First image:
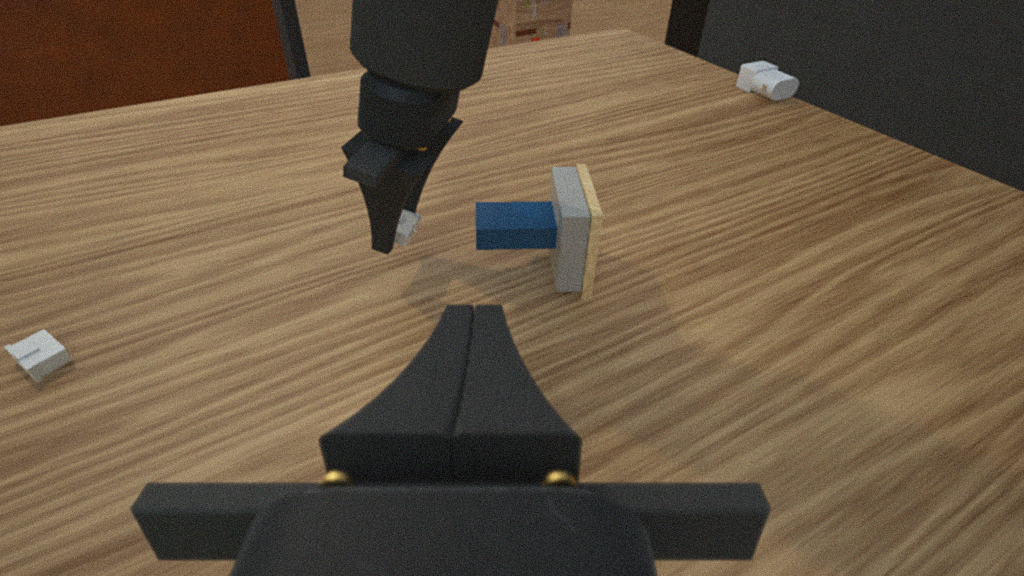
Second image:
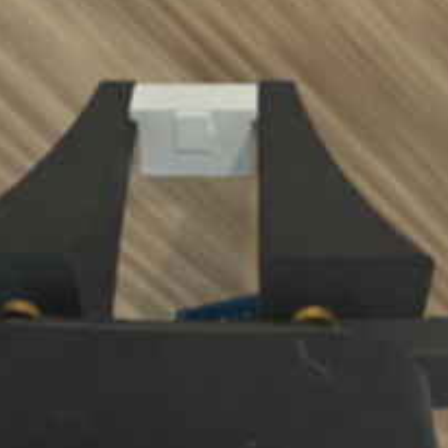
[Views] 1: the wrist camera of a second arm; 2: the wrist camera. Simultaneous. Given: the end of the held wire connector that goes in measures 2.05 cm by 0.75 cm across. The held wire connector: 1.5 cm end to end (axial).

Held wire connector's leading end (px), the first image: (413, 231)
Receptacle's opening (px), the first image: (475, 225)
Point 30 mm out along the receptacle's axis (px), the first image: (416, 226)
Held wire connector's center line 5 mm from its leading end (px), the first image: (404, 227)
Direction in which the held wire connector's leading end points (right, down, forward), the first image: [0.94, 0.34, -0.02]
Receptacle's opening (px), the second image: (231, 315)
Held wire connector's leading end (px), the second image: (197, 163)
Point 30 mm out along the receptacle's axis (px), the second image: (182, 188)
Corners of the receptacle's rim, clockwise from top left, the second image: (183, 314), (282, 292), (282, 317), (179, 338)
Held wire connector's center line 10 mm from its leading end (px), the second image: (195, 120)
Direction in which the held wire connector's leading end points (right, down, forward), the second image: [0.00, 0.85, 0.53]
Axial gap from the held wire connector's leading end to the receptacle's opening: 32 mm
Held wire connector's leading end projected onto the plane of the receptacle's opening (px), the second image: (247, 298)
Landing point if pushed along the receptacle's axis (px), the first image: (475, 230)

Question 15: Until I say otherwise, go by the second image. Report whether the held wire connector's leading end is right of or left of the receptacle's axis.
Right

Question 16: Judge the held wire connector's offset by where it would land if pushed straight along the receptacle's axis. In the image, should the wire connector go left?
Yes

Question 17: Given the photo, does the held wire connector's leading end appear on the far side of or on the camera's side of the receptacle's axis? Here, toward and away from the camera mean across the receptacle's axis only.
Far side

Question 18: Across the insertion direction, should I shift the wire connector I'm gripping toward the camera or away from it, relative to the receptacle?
I should shift it toward the camera.

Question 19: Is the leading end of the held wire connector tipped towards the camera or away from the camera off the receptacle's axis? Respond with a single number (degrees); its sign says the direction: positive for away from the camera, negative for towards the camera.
17

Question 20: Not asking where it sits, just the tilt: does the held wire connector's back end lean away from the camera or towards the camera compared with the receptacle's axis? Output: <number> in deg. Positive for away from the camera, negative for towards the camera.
-17

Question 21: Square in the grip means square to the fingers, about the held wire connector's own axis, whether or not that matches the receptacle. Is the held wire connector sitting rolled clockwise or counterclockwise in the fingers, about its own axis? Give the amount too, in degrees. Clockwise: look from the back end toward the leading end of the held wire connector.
0 deg

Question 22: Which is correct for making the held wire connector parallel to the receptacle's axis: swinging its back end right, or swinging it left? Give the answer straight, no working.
Left

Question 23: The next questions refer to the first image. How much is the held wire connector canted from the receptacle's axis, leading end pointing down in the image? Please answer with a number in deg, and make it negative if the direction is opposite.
20

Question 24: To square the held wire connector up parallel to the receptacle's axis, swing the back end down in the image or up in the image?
Down

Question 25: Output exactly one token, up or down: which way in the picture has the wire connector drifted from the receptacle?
down

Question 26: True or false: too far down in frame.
True

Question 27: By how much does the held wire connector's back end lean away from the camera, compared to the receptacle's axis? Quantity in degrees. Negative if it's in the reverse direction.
7
